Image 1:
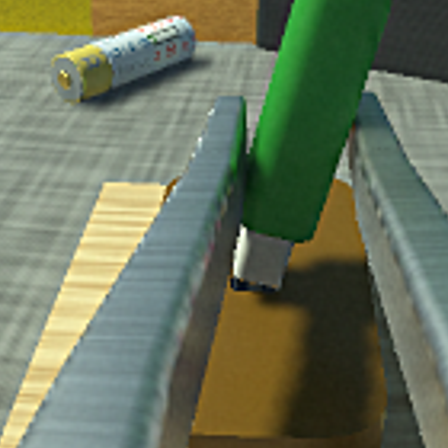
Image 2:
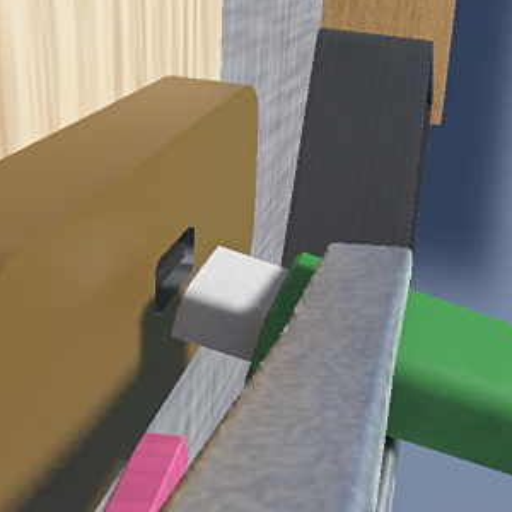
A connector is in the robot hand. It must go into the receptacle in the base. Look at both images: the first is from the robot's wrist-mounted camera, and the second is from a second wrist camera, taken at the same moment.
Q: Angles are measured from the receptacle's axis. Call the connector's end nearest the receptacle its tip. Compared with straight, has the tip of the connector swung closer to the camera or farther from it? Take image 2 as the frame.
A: closer
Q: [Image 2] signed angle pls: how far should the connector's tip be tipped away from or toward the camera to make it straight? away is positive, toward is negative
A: +7.9°
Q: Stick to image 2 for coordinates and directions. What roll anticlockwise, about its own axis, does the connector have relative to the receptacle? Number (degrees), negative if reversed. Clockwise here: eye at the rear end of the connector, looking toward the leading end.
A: 0.0
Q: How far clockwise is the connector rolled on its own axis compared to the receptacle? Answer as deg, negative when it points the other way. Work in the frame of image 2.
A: 0.0
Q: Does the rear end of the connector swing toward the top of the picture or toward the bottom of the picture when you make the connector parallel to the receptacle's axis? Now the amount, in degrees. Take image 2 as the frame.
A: up, 11.8°
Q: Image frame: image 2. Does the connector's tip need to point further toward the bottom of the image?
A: Yes
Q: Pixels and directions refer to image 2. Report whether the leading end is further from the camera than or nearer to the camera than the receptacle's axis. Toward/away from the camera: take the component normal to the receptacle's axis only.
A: nearer
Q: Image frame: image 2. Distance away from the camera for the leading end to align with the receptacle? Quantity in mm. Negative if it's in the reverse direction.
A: 3
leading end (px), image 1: [257, 263]
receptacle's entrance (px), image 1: [255, 270]
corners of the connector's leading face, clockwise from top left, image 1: [236, 238], [280, 249], [280, 290], [232, 278]
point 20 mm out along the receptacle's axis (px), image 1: [258, 158]
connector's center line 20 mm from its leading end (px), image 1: [293, 150]
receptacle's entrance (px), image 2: [176, 267]
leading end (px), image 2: [195, 288]
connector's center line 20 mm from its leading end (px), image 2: [349, 340]
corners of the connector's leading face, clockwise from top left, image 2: [219, 241], [204, 288], [168, 340], [184, 288]
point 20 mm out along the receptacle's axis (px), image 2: [331, 285]
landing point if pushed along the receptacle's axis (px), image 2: [163, 284]
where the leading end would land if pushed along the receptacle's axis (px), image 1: [257, 284]
